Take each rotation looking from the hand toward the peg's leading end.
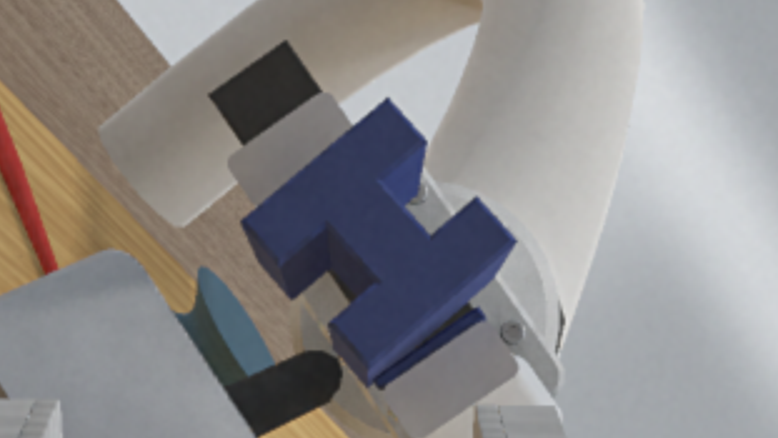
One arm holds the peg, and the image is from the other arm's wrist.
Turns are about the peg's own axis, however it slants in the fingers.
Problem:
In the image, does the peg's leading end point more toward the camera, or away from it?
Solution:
toward

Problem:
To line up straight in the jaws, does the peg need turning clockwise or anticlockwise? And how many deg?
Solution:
anticlockwise, 7 degrees
